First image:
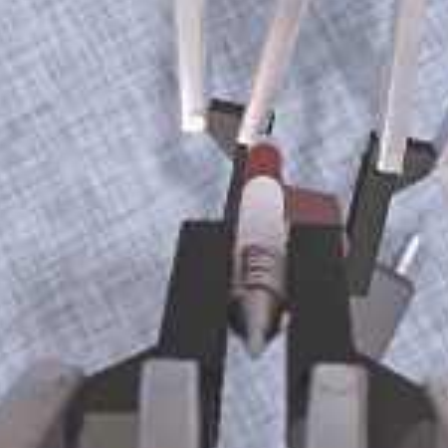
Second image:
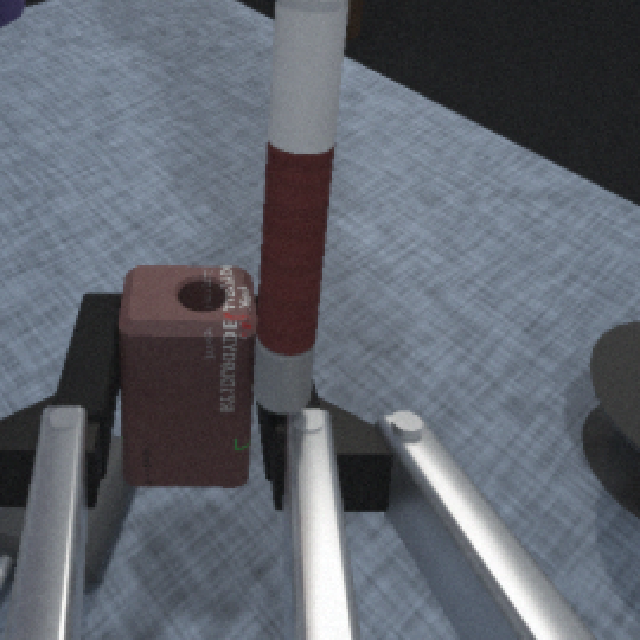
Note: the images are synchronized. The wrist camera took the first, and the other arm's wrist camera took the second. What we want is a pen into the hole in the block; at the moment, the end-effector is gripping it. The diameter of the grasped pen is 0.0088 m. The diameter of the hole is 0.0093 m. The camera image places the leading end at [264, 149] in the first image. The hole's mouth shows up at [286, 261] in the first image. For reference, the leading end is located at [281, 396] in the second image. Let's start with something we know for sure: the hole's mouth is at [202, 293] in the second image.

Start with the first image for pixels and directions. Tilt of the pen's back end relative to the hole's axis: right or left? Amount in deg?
0°

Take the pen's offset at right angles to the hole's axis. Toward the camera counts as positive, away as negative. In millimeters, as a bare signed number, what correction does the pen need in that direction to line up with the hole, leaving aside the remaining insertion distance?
-30

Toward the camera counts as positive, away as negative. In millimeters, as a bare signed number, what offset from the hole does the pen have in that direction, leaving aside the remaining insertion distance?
30
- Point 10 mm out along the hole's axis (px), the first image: [287, 274]
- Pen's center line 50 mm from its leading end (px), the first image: [262, 204]
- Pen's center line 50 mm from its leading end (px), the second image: [304, 99]
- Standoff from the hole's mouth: 3 mm
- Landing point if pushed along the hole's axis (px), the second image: [279, 411]
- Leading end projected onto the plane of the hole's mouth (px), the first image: [264, 147]

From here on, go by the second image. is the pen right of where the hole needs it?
yes
